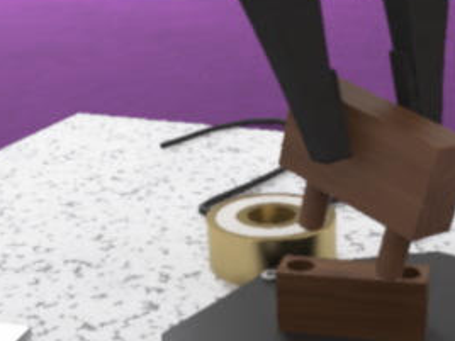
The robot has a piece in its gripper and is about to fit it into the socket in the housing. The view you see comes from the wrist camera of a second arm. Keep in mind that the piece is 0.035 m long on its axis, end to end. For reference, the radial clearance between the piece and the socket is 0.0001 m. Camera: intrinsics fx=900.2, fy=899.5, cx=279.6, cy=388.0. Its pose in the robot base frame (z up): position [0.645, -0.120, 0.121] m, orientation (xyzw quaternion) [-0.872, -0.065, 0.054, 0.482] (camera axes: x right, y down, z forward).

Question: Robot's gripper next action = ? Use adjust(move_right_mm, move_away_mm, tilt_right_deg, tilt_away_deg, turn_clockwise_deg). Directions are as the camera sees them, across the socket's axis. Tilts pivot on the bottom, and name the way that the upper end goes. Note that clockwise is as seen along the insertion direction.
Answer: adjust(1.5, 1.6, -13, 2, -33)
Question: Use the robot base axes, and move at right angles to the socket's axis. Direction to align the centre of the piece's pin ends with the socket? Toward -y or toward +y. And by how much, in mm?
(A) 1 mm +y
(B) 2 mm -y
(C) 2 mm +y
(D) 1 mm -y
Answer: C
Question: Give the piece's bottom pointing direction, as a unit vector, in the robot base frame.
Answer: [-0.22, 0.01, -0.98]
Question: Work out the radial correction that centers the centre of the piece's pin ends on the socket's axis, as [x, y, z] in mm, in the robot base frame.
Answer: [1.3, 1.7, 0.0]
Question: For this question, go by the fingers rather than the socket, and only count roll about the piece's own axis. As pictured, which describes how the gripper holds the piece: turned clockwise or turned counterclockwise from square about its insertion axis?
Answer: It's held turned counterclockwise from square.
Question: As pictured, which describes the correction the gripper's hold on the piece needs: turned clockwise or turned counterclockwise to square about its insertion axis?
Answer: It needs to be turned clockwise.
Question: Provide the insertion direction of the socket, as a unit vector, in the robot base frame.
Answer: [0.00, 0.00, -1.00]
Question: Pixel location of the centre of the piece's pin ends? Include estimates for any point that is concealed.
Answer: (347, 249)
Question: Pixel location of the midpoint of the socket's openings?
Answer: (353, 268)
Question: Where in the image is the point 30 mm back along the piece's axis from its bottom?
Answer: (377, 132)
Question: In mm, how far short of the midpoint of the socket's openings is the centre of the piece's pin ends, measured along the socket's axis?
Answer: 6 mm
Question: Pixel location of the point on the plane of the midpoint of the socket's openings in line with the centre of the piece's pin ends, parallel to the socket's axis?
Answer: (347, 271)
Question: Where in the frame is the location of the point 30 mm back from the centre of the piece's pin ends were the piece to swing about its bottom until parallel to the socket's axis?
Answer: (348, 128)
